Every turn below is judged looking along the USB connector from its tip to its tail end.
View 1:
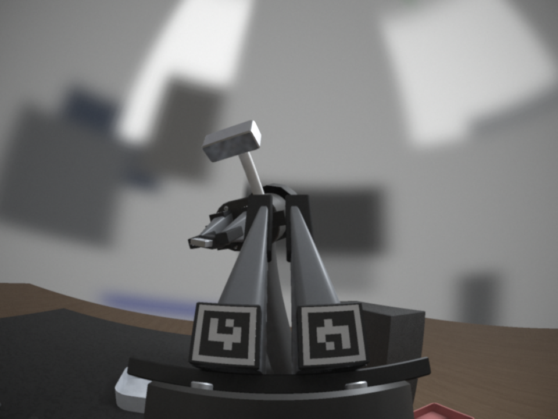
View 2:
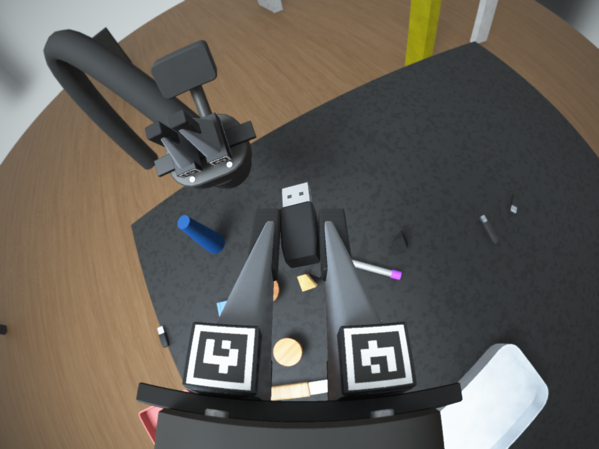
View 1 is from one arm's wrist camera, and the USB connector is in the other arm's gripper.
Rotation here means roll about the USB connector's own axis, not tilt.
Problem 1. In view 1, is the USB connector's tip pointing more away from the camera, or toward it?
toward
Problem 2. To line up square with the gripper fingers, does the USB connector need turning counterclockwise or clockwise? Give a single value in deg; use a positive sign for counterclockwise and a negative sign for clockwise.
17
